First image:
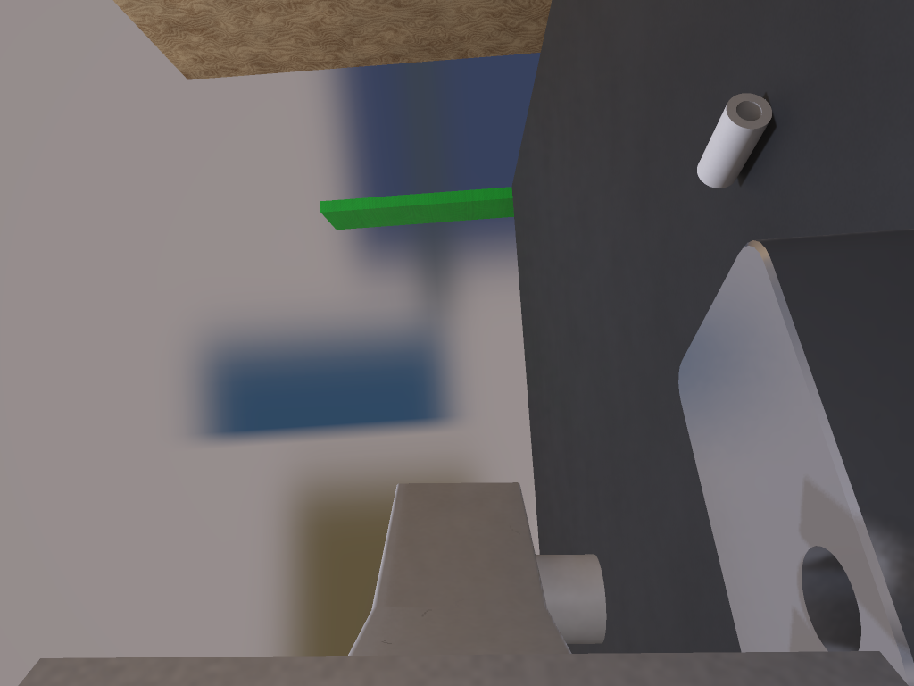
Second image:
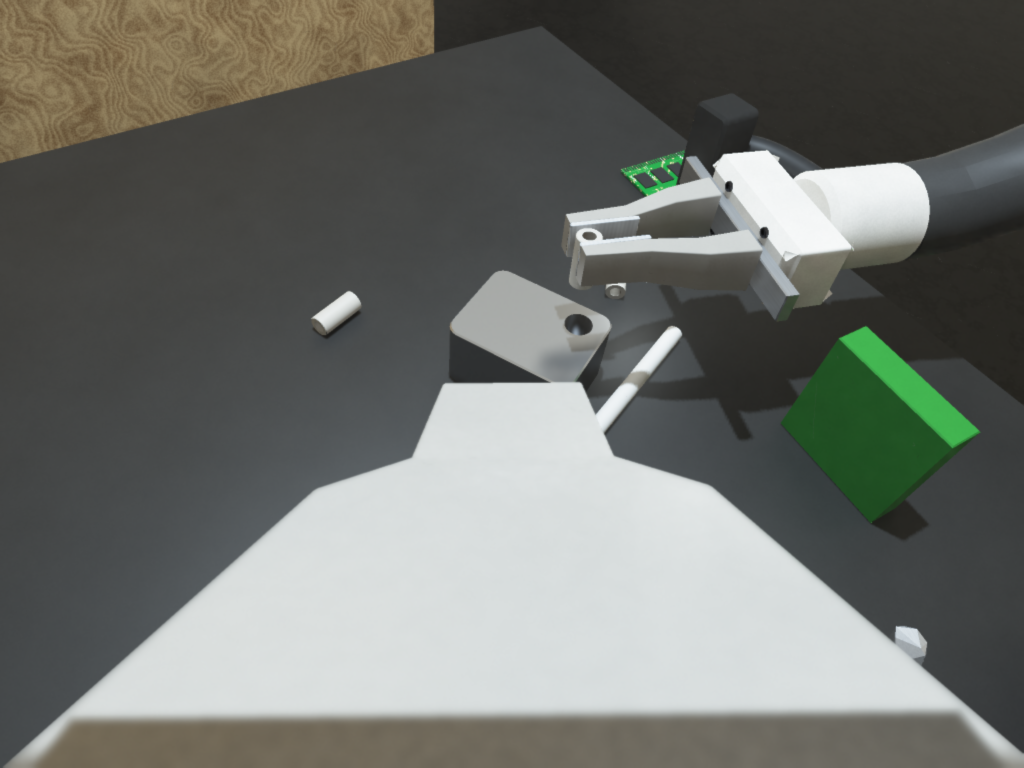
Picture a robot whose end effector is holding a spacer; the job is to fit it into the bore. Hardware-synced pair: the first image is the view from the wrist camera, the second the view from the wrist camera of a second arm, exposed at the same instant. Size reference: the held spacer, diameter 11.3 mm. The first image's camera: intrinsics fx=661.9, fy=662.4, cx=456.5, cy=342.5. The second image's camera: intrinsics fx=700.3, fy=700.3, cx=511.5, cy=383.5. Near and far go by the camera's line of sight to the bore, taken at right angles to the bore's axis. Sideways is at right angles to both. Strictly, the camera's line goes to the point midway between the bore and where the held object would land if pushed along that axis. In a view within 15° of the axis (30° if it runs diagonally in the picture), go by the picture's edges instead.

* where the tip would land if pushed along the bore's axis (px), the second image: (571, 325)
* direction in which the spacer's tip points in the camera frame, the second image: [-0.06, 0.65, 0.76]
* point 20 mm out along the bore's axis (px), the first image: (674, 611)

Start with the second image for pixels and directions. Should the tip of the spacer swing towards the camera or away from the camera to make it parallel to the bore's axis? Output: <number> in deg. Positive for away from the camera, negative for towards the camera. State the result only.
3.2
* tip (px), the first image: (596, 598)
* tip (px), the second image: (581, 281)
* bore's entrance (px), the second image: (578, 324)
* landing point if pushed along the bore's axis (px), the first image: (815, 584)
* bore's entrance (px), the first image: (829, 602)

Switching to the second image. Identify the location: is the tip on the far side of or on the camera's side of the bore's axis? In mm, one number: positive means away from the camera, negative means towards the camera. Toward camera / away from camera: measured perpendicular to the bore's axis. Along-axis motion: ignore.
-1
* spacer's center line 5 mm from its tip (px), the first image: (559, 598)
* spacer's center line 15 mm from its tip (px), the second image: (586, 255)
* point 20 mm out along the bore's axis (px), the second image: (585, 295)

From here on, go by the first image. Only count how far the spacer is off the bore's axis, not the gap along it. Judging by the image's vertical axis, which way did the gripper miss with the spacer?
Up

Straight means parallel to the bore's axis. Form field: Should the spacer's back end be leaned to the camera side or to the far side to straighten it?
The back end should be leaned 2.2° to the far side.

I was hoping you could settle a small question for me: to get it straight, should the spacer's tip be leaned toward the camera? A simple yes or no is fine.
Yes

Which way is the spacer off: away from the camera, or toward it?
away

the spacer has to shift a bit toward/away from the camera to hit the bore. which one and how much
toward, 3 mm
